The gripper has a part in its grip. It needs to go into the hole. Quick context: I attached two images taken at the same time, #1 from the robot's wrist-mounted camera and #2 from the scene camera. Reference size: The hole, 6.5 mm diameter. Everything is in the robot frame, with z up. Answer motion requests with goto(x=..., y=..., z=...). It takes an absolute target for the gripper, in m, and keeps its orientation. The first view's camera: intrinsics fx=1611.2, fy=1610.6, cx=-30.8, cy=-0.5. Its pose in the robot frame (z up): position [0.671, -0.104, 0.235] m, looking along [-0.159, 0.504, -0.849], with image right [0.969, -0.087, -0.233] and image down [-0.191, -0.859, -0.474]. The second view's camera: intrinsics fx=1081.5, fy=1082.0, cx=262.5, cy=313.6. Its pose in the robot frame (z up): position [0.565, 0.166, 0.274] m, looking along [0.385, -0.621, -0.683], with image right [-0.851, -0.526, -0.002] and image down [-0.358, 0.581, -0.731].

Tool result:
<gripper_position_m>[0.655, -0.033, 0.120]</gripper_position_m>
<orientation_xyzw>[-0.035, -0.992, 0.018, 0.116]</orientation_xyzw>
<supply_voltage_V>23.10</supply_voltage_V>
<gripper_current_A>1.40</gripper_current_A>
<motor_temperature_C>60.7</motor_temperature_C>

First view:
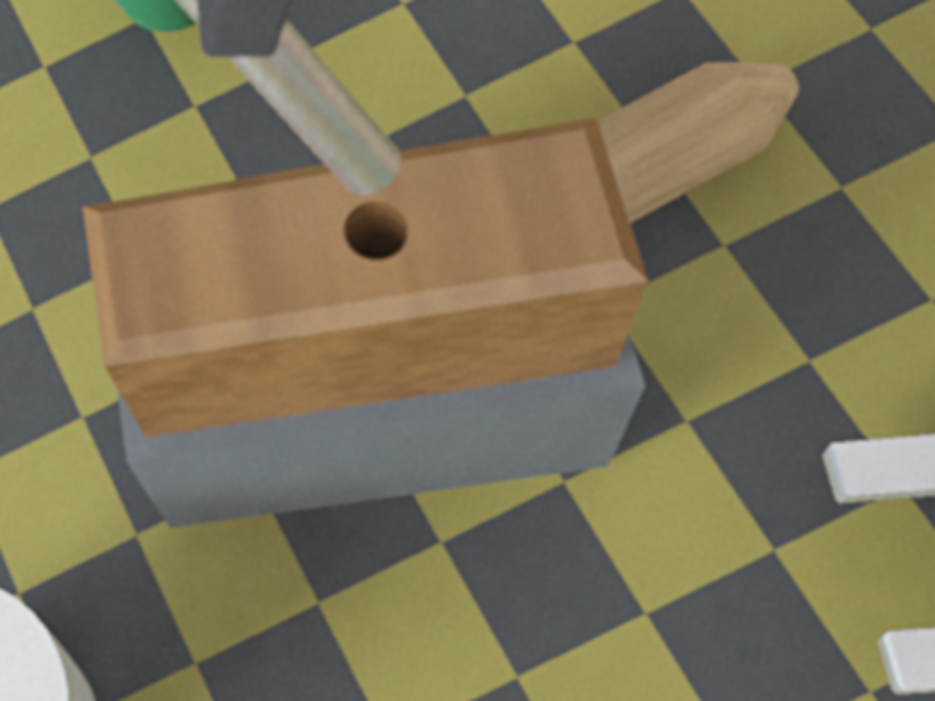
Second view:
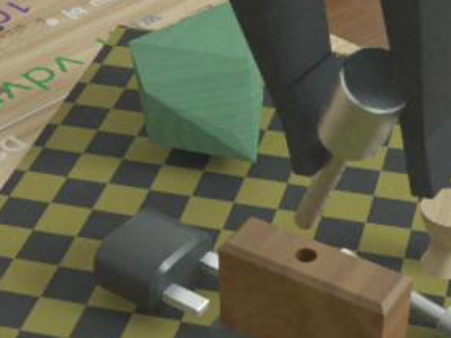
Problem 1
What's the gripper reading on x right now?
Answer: 0.655 m
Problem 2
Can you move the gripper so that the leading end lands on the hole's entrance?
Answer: goto(x=0.655, y=-0.034, z=0.106)
